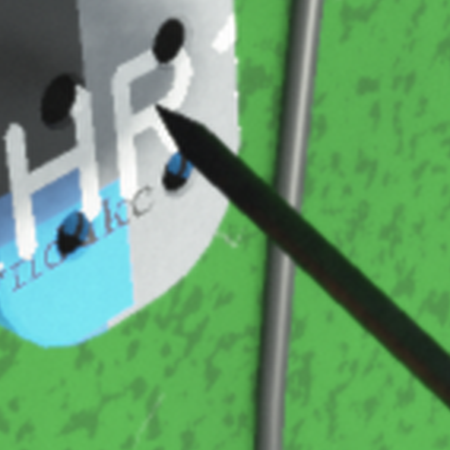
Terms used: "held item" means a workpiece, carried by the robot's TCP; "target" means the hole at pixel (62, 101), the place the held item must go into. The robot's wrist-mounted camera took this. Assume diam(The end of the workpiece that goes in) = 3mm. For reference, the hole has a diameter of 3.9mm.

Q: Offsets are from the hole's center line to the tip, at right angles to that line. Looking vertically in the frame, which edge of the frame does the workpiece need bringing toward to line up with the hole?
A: The bottom edge
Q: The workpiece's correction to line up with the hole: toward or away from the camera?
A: Toward
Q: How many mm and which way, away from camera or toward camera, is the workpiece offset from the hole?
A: 5.8 mm away from the camera.
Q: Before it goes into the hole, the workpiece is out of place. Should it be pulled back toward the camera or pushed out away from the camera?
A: Pulled back
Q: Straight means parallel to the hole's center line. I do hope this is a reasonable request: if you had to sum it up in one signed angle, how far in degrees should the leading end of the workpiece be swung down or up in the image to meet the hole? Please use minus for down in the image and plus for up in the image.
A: -16°
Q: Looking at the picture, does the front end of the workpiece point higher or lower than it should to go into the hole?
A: higher
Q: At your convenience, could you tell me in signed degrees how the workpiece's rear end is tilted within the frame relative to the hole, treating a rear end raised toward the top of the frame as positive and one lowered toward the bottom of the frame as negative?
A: -16°
